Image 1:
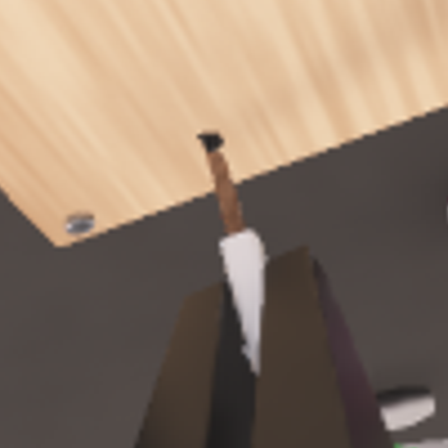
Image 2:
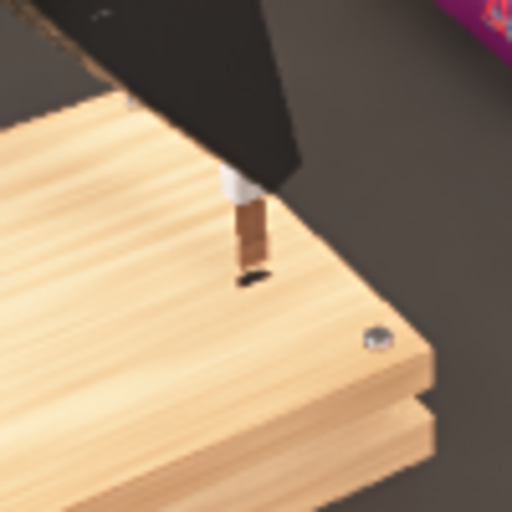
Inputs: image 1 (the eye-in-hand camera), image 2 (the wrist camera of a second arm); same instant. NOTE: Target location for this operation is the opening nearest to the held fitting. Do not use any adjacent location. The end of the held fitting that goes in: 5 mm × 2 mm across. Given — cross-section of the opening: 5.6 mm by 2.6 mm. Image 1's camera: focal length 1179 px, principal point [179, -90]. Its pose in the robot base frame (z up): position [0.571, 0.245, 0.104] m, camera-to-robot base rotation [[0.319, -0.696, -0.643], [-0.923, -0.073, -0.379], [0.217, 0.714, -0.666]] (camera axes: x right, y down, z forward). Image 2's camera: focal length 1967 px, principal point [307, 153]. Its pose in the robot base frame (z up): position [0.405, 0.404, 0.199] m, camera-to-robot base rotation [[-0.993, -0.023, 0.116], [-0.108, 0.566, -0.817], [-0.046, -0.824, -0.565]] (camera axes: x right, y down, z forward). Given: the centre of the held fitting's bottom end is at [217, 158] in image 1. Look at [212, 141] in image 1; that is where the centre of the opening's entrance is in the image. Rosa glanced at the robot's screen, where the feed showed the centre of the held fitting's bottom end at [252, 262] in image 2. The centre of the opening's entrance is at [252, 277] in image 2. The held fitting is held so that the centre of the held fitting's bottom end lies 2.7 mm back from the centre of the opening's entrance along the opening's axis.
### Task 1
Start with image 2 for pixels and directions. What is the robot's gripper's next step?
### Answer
It's lined up and straight, so slide it straight in.
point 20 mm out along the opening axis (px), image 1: [249, 275]
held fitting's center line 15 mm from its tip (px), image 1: [245, 259]
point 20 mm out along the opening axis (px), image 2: [243, 166]
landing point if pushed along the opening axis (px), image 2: [253, 277]
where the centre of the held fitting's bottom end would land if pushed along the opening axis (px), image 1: [212, 141]
